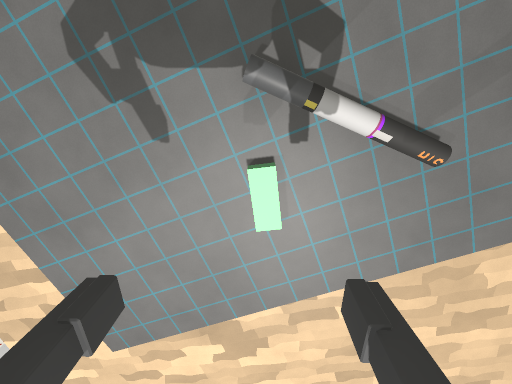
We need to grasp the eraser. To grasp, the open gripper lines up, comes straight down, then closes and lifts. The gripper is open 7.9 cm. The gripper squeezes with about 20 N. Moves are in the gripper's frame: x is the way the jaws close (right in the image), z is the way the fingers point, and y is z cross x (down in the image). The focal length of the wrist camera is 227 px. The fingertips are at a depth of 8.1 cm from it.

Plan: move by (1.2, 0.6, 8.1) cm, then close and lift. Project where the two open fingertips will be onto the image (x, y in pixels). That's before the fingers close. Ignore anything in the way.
(207, 209) and (320, 211)

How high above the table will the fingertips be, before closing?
1.9 cm

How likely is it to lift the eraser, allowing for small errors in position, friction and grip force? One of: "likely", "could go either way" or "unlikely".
unlikely
